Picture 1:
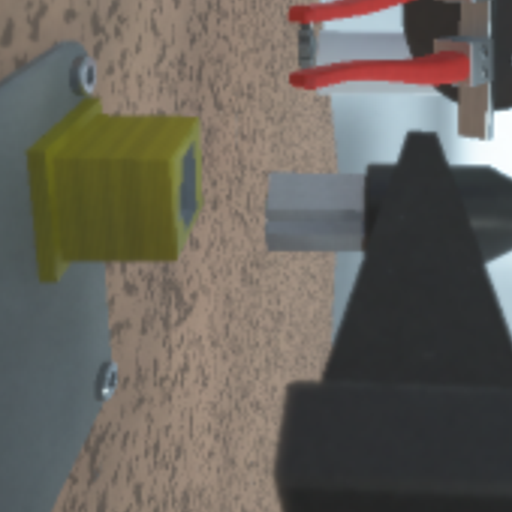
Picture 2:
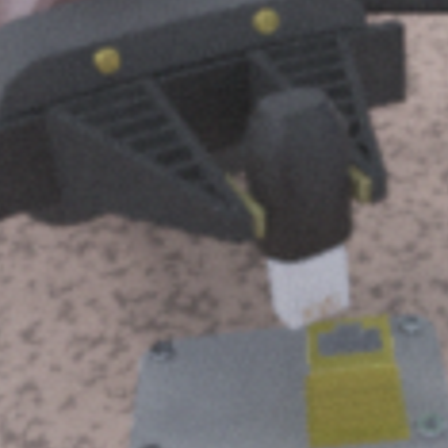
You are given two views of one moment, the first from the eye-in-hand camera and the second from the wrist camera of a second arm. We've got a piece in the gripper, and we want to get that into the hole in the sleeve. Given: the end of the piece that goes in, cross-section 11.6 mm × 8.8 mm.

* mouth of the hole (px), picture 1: (189, 185)
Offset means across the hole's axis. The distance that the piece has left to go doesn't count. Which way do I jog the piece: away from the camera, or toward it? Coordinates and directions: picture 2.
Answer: away
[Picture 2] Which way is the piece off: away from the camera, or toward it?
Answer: toward
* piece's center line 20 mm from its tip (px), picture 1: (395, 212)
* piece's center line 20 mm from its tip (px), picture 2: (302, 214)
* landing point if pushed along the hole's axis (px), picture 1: (197, 210)
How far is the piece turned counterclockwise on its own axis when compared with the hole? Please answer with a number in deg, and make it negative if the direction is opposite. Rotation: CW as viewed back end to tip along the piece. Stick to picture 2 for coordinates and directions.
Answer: 27
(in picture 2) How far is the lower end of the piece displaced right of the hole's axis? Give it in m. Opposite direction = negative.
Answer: -0.006
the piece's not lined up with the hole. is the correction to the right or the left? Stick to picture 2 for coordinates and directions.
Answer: to the right
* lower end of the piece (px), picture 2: (312, 309)
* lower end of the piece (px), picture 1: (269, 211)
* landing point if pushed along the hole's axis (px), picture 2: (317, 357)
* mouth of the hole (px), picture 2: (349, 341)
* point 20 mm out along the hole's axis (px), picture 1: (323, 187)
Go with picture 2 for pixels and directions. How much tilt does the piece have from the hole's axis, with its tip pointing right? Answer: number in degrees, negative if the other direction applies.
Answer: 0
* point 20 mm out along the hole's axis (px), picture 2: (343, 254)
